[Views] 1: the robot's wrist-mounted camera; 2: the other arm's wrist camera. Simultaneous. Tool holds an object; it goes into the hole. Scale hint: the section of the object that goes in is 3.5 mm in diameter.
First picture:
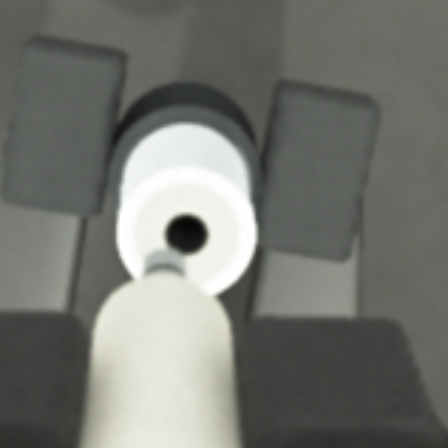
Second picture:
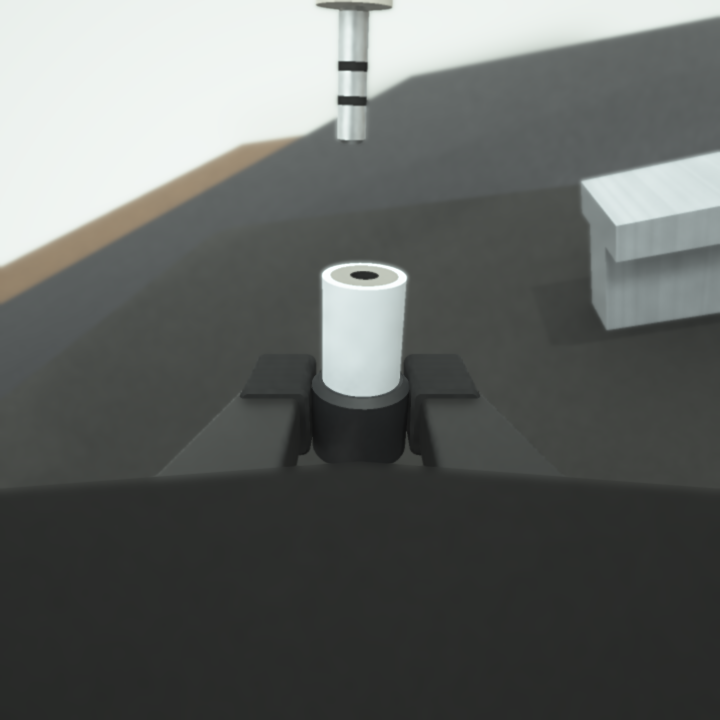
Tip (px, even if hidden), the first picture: (164, 268)
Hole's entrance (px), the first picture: (186, 234)
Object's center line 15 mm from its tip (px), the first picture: (162, 345)
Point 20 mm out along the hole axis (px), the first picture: (188, 320)
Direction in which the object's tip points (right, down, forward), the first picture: [0.00, -0.37, 0.93]
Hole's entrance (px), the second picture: (364, 275)
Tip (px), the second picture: (351, 143)
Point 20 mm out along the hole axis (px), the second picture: (370, 106)
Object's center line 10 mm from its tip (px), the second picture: (353, 48)
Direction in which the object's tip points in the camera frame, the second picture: [-0.03, 0.89, 0.45]
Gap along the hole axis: 15.8 mm
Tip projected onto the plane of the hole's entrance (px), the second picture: (348, 270)
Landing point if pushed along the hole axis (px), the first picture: (165, 206)
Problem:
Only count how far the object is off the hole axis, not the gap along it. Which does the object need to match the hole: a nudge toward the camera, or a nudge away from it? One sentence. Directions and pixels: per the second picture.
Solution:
It needs a nudge toward the camera.
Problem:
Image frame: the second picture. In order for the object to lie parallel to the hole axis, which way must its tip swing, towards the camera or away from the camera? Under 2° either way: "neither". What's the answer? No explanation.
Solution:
neither
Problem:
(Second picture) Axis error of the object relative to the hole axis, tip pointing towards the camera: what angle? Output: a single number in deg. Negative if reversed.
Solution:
0
